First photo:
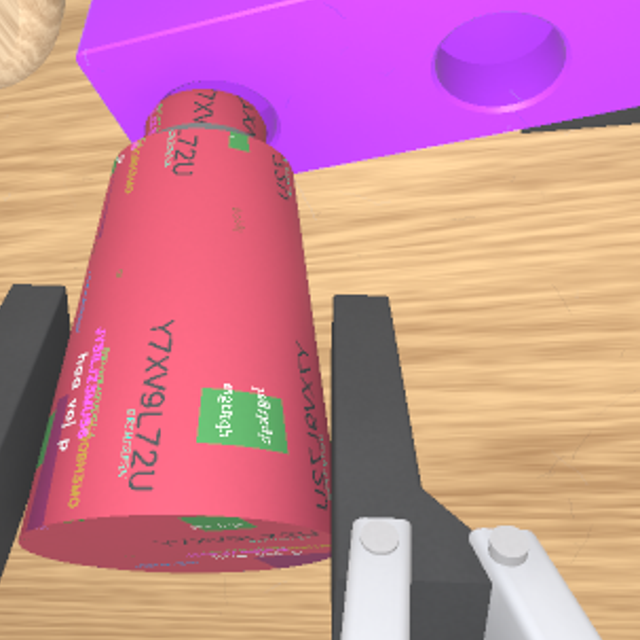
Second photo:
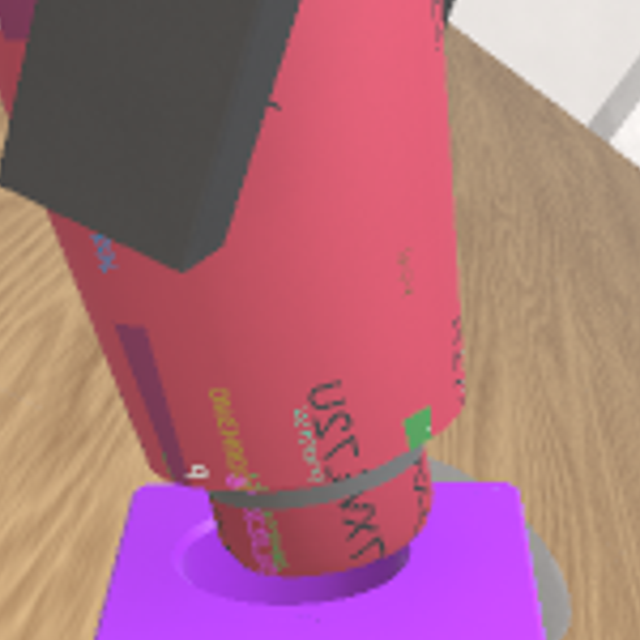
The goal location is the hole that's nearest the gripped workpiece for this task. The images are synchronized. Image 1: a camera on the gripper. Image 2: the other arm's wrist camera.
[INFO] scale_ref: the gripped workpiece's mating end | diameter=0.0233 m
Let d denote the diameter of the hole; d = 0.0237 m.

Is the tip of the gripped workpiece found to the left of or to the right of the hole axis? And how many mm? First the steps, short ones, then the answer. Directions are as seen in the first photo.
Tip at [206, 120], hole at [217, 126]
Gap along the axis ≈ 2.0 mm
Pushed straight in, it lands at [207, 112]
Its miss has a component of 11.0 px to the left
Scale that way ≈ 5.09 px/mm
Offset = 11.0 / 5.09 = 2.2 mm
So: Left, 2.2 mm

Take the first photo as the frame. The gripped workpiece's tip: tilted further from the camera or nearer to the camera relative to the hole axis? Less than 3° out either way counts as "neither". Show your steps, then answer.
Tip at [206, 120]
50 mm back along its center line: [192, 373]
If it were straight, that would be at [176, 350]
The difference has a component of 26.3 px further from the camera
At about 3.09 px/mm, that's 26.3 / 3.09 = 8.5 mm
Its back end leans asin(8.5 / 50) = 10° that way, so its tip points nearer to the camera
So: Nearer

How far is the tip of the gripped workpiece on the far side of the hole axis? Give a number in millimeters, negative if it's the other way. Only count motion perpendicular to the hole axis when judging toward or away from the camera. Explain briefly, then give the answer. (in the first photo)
The first photo: tip at [206, 120], hole at [217, 126]
The second photo: tip at [331, 532], hole at [292, 551]
Let g be the gap along the axis, d the offset away from the first photo's camera, and s the offset to the right in the first photo
s ≈ -2.2 mm
In the first photo it looks -0.9 mm out along the axis: 0.74 g + 0.68 d + 0.01 s = -0.9
In the second photo it looks 4.2 mm across the axis (right is positive): -0.86 d - 0.5 s = 4.2
Solving: g = 2.1 mm, d = -3.6 mm
So: -3.6

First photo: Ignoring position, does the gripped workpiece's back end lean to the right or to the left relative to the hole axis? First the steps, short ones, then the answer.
Tip at [206, 120]
50 mm back along its center line: [192, 373]
If it were straight, that would be at [176, 350]
The difference has a component of 19.5 px to the right
At about 6.2 px/mm, that's 19.5 / 6.2 = 3.1 mm
Its back end leans asin(3.1 / 50) = 4° that way, so its tip points to the left
So: Right
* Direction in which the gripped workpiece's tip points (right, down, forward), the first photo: [0.00, -0.83, 0.55]
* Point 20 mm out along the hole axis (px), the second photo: [286, 376]
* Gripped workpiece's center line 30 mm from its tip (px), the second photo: [270, 264]
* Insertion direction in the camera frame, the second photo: [-0.03, 0.89, 0.45]
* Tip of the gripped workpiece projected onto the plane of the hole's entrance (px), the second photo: [331, 550]
